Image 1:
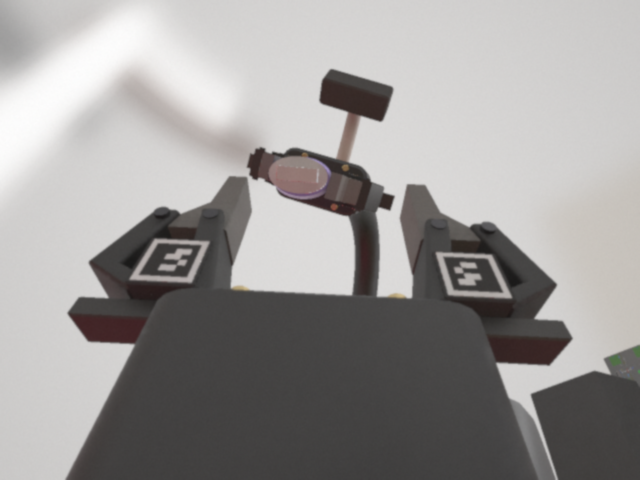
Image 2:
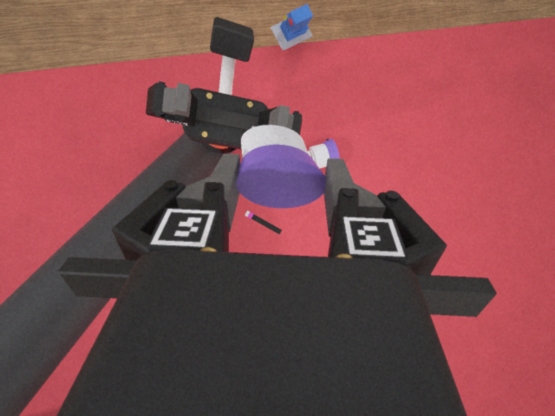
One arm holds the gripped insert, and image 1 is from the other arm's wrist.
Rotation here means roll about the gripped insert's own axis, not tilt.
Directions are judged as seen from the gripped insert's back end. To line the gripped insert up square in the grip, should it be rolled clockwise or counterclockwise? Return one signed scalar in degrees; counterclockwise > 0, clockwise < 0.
12
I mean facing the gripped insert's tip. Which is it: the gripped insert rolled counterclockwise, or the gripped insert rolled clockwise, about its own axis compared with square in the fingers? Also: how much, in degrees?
Counterclockwise, 12°
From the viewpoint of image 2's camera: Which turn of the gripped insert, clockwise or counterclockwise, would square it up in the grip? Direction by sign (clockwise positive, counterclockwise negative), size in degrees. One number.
-12
